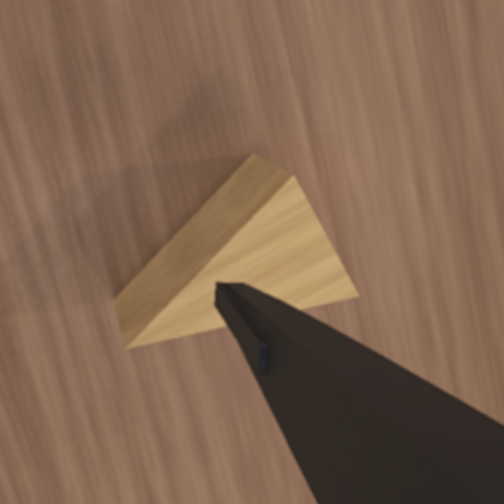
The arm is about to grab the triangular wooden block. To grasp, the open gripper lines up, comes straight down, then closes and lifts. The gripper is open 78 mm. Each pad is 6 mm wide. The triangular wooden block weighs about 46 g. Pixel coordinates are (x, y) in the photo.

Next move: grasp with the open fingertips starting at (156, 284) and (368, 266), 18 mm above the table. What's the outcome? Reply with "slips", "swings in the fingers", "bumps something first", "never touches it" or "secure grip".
bumps something first
